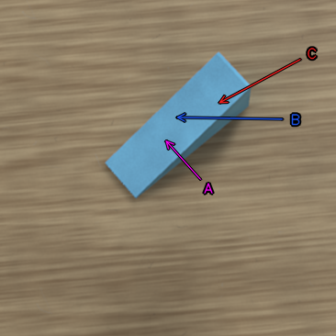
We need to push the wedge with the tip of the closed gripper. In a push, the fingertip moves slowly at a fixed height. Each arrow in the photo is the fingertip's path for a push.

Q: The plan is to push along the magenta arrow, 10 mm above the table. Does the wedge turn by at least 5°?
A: Yes.
